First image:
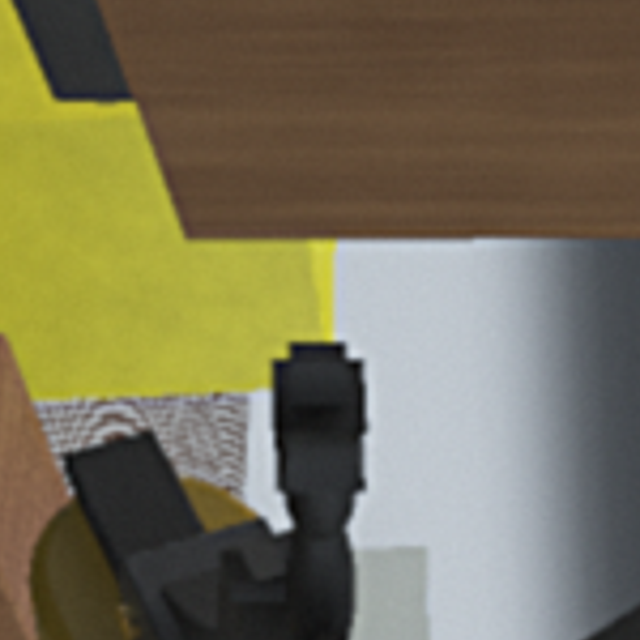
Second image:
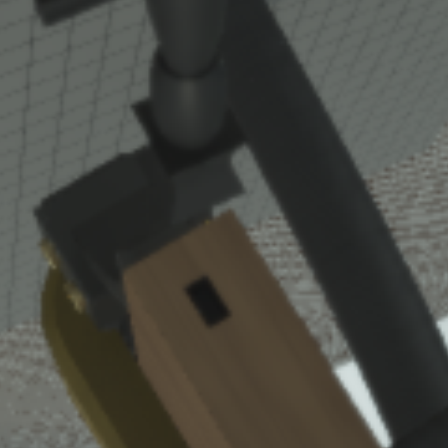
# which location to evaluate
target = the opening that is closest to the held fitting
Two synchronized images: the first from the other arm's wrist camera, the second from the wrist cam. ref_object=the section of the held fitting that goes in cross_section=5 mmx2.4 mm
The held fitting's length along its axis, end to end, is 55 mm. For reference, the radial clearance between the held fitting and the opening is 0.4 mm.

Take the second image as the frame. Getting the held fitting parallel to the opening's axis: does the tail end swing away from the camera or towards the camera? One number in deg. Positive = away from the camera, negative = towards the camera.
-9.4

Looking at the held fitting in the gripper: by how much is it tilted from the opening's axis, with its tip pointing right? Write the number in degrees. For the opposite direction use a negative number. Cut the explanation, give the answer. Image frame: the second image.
0.7

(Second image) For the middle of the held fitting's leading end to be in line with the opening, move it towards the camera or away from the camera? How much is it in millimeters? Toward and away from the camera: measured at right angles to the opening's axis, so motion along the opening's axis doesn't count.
3.3 mm towards

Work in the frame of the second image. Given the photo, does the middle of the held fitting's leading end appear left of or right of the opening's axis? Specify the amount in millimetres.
1.8 mm left

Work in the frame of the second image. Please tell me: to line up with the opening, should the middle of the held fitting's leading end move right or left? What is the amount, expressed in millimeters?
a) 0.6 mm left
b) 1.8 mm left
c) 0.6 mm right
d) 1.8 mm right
d
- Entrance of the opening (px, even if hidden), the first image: (314, 143)
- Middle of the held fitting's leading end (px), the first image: (318, 352)
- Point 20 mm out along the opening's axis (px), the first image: (353, 311)
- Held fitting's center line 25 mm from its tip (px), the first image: (320, 512)
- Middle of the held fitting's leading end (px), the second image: (191, 204)
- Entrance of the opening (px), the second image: (207, 301)
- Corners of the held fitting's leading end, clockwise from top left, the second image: (170, 189), (191, 179), (212, 219), (191, 228)
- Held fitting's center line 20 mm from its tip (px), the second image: (188, 95)
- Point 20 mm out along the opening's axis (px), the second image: (208, 251)
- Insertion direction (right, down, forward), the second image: [0.01, 0.14, 0.99]
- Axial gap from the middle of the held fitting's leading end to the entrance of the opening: 25.6 mm
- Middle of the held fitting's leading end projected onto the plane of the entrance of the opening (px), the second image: (192, 274)
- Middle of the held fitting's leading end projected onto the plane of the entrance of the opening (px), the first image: (261, 145)
